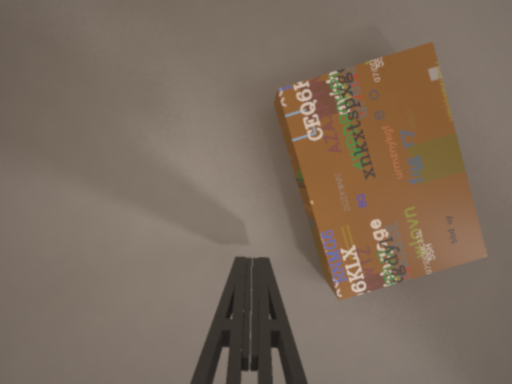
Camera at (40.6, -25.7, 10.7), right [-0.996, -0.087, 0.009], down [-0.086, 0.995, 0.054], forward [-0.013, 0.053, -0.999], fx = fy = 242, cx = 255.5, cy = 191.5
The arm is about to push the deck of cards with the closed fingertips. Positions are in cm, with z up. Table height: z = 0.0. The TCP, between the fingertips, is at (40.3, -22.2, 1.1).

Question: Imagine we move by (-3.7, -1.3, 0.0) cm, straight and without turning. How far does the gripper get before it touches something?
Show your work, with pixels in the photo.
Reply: Path of the gripper's tip: (252, 264) to (345, 239)
Height above the table: 1.1 cm to 1.1 cm
After 2.1 cm, a finger hits the deck of cards at (324, 251).
Answer: About 2.1 cm

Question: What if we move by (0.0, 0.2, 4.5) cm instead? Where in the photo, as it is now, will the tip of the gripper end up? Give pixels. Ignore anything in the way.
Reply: (249, 347)

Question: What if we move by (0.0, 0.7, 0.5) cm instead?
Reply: (250, 286)

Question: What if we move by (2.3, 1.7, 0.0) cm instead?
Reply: (192, 301)
